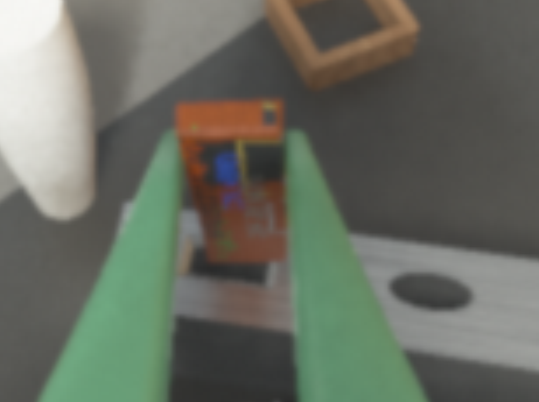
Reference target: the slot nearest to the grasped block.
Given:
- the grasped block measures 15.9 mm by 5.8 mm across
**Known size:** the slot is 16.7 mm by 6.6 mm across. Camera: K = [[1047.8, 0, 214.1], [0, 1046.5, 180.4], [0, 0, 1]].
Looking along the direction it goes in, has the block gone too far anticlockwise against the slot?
Yes
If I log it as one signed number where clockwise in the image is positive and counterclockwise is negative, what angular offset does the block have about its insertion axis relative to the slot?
-10°
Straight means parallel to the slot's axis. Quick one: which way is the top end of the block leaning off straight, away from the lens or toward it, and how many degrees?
Toward the lens, 7°
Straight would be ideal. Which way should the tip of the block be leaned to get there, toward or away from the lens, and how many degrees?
Toward the lens, 7°
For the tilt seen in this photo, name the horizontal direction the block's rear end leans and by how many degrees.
Left, 3°
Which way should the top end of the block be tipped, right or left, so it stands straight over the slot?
It should be tipped right.
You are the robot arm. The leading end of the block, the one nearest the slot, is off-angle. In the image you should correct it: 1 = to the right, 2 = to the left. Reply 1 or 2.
2
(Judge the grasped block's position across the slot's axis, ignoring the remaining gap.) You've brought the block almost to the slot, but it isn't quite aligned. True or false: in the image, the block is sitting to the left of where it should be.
False
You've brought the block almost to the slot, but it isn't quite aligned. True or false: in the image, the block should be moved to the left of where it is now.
True
